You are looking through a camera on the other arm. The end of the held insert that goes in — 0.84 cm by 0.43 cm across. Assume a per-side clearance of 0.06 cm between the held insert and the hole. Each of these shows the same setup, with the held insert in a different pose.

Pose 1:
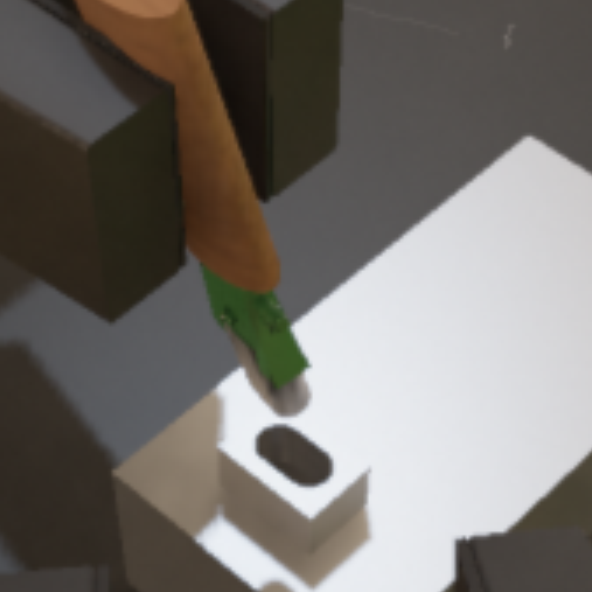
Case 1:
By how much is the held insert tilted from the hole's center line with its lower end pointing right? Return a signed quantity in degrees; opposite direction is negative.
15

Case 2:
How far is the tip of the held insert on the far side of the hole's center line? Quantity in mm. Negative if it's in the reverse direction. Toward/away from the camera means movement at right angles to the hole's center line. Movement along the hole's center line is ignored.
-1.6

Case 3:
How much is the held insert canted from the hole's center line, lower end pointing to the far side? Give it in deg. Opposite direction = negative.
-4

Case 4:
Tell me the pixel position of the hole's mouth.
[294, 455]

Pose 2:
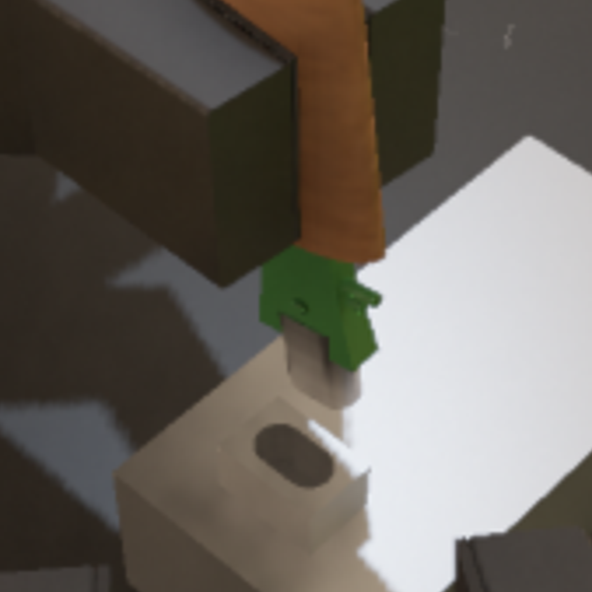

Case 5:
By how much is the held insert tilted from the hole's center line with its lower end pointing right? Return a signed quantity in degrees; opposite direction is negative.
7

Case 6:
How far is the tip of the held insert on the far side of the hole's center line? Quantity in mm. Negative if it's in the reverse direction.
1.6

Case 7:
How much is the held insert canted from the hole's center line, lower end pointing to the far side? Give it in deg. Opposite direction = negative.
-7

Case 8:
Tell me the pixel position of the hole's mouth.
[294, 455]

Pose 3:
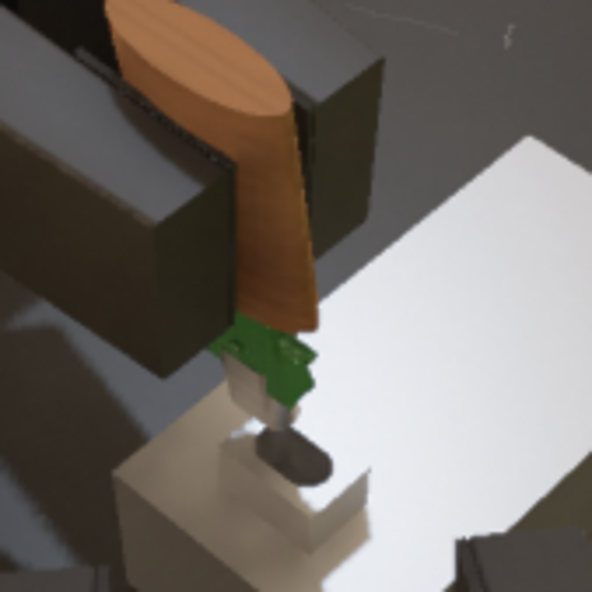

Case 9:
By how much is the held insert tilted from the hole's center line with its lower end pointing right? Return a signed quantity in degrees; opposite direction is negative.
6

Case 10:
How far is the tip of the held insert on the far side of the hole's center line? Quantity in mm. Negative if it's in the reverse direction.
3.0

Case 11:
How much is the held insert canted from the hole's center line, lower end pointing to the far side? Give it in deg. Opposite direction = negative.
4

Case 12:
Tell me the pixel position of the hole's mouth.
[294, 455]

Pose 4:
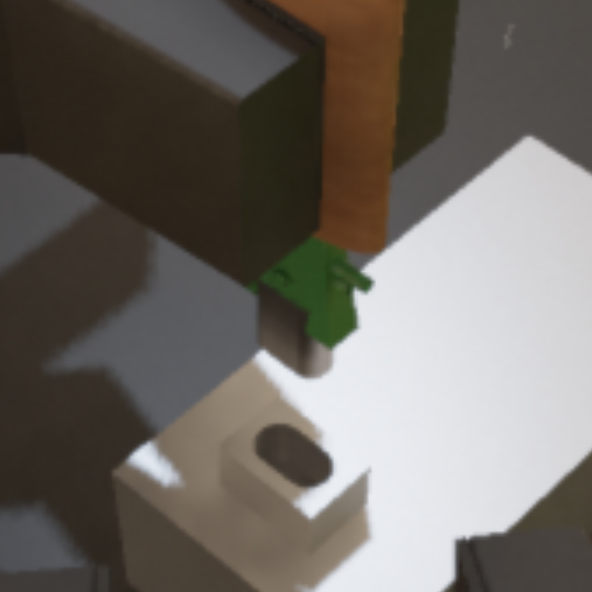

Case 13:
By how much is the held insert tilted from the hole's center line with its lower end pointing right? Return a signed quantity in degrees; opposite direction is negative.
0

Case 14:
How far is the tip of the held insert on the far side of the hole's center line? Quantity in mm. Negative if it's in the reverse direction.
0.0

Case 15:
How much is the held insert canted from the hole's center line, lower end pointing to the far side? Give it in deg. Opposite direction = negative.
0

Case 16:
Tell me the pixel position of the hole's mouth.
[294, 455]

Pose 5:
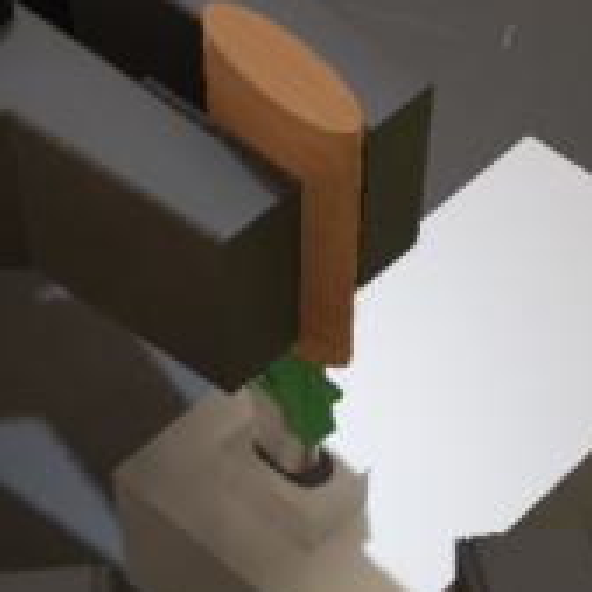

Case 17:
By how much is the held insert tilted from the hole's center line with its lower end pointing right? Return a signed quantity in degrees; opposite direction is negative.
1

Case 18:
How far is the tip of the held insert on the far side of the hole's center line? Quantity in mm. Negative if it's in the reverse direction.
0.9

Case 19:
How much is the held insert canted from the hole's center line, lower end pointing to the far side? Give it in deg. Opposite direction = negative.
-2

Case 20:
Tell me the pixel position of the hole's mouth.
[294, 455]

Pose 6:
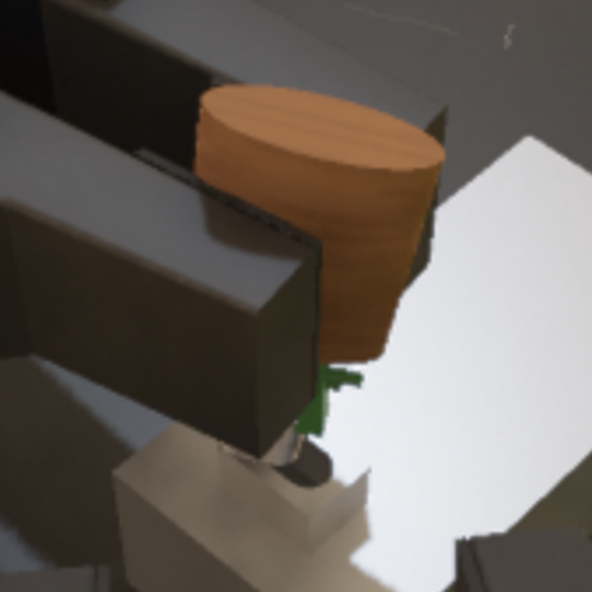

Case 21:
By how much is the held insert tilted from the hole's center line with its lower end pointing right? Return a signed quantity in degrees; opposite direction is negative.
-7

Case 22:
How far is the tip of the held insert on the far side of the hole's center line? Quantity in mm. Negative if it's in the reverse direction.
0.6

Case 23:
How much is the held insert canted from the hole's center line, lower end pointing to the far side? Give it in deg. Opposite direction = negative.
6

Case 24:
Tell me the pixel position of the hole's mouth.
[294, 455]

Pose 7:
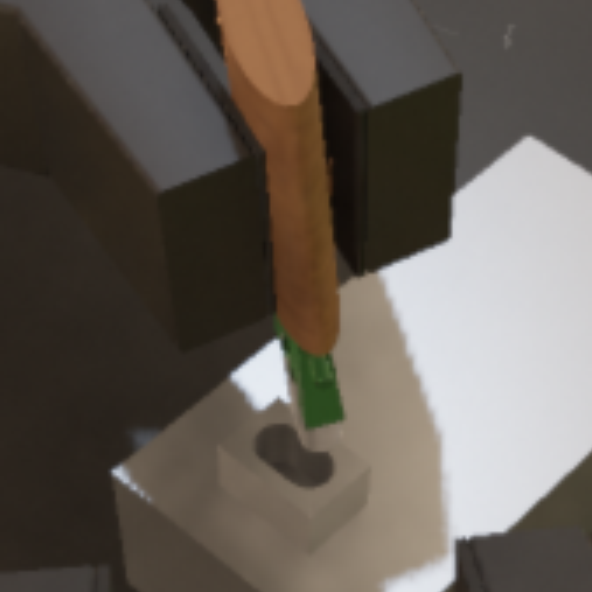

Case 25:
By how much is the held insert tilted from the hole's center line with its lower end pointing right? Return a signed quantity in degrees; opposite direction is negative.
6

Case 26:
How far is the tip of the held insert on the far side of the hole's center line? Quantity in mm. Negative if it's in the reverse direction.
-1.9

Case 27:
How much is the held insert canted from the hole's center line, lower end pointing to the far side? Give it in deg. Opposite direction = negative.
0

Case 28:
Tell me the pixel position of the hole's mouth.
[294, 455]

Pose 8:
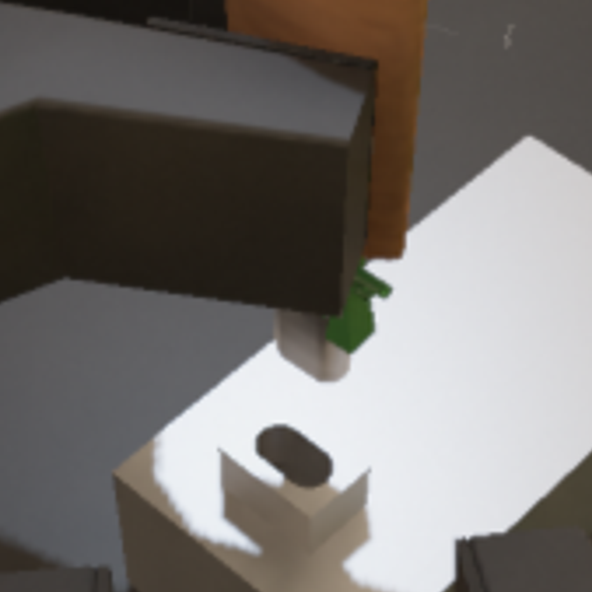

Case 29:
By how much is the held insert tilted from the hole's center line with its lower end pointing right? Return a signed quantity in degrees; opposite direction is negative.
0

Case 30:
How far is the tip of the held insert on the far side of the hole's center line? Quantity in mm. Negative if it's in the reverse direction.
3.2

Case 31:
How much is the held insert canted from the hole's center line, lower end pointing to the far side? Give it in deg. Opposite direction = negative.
0

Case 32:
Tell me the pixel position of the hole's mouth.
[294, 455]
